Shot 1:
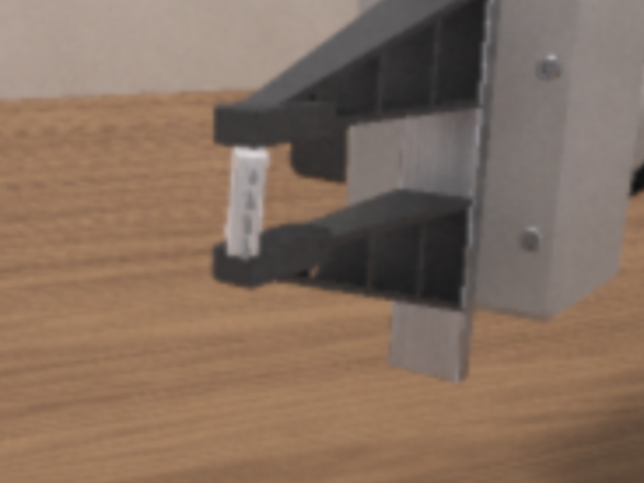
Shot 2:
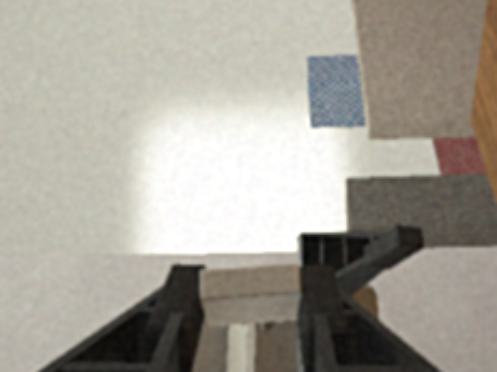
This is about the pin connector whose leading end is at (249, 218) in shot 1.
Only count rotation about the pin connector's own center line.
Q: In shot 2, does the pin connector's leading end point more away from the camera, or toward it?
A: away
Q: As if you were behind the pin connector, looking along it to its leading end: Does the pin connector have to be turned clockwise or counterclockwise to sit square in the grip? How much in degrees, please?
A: clockwise, 5 deg
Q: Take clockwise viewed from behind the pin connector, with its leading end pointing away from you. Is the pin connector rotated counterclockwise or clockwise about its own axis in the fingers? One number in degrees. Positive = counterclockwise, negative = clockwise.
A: 5
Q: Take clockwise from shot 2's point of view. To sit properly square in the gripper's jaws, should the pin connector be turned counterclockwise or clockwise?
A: clockwise
